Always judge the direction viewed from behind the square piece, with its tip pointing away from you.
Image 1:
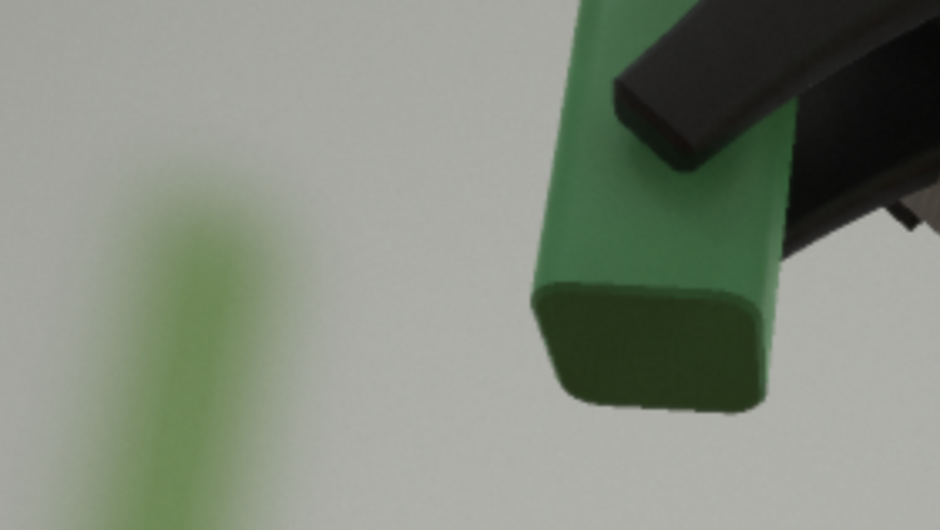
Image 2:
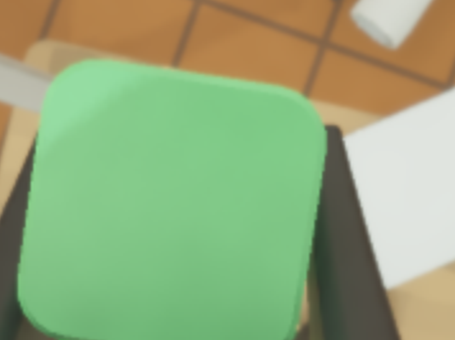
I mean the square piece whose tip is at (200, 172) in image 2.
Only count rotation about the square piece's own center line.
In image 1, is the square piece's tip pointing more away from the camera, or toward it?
toward

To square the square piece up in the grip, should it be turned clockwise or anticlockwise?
anticlockwise

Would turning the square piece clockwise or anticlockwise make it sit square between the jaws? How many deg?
anticlockwise, 9°
